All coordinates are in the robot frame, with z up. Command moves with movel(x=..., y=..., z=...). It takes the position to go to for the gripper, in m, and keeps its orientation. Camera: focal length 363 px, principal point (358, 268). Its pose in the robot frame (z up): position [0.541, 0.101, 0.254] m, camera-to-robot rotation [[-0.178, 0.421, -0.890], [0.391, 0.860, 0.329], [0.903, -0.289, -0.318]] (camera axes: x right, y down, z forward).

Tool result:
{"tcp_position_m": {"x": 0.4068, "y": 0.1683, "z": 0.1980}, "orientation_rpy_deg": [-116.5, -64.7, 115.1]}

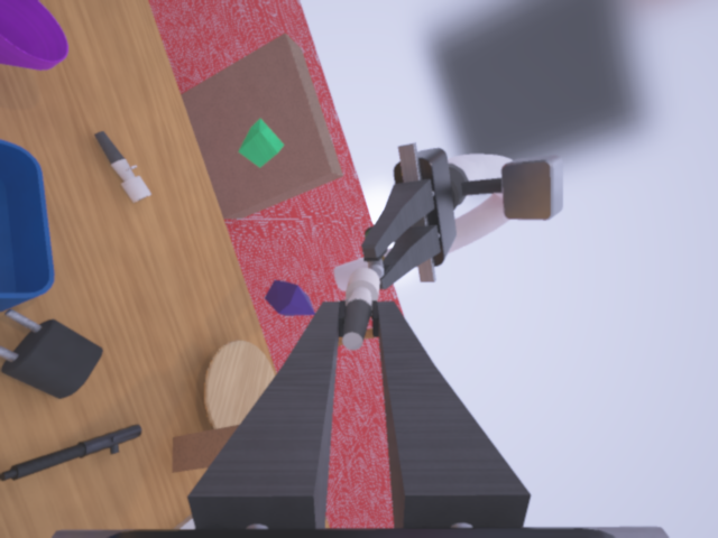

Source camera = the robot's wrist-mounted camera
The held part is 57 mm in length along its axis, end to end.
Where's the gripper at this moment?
{"x": 0.4068, "y": 0.1683, "z": 0.1980}

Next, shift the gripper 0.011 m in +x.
movel(x=0.4178, y=0.1683, z=0.1980)

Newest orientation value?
[-116.5, -64.7, 115.1]

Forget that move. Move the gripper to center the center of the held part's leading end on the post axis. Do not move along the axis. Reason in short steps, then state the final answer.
Now at {"x": 0.4068, "y": 0.1683, "z": 0.1980}
Move by {"x": -0.0011, "y": 0.0021, "z": 0.0060}
x: 0.4068 - 0.0011 = 0.4057
y: 0.1683 + 0.0021 = 0.1704
z: 0.1980 + 0.0060 = 0.2040
Answer: movel(x=0.4057, y=0.1704, z=0.2040)
